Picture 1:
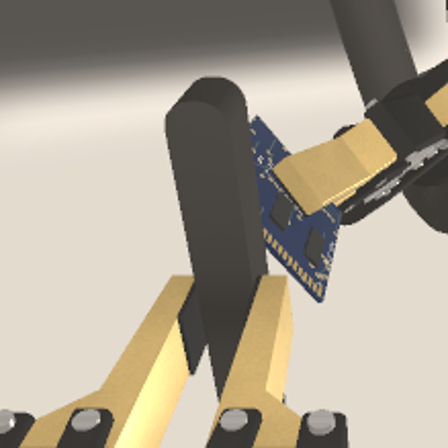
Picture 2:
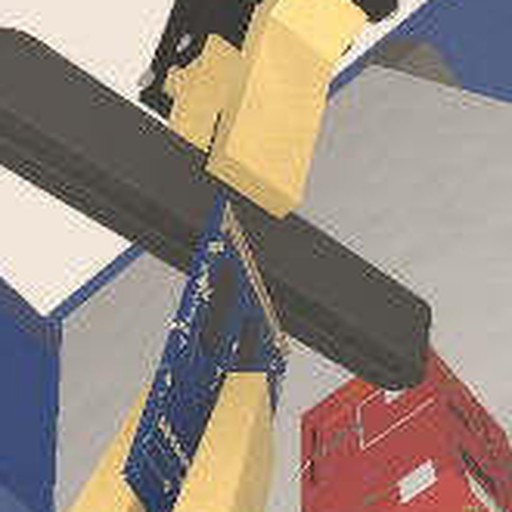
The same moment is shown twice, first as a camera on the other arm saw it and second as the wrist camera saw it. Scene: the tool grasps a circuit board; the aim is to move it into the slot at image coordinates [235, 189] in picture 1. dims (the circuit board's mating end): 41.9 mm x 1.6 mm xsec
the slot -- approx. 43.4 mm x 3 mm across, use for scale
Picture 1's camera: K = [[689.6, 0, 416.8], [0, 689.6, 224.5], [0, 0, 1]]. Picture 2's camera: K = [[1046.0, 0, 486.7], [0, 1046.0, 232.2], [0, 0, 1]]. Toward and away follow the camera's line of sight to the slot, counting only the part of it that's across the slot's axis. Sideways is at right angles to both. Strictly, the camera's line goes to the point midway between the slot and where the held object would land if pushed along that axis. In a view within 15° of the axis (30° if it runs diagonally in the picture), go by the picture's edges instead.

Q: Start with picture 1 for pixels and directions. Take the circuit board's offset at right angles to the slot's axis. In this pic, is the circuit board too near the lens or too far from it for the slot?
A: Too far
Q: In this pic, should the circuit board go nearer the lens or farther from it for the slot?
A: Nearer
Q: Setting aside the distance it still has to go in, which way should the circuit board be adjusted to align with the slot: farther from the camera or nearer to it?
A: Nearer
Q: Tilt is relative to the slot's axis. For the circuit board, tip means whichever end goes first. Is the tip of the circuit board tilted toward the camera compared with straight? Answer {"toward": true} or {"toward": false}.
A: {"toward": true}
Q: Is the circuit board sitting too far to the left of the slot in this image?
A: No
